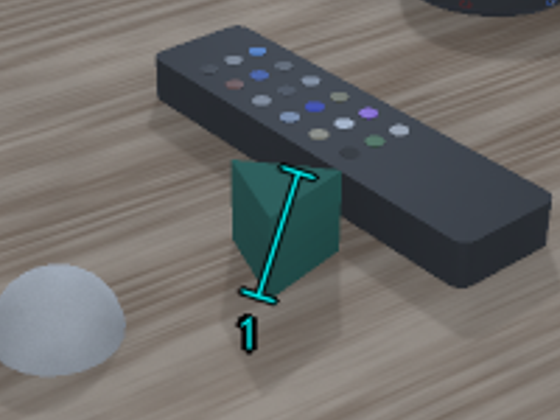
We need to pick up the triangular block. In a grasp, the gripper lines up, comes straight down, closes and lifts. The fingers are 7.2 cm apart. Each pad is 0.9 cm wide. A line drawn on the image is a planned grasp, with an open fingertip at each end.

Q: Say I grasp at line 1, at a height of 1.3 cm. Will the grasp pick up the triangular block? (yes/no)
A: yes
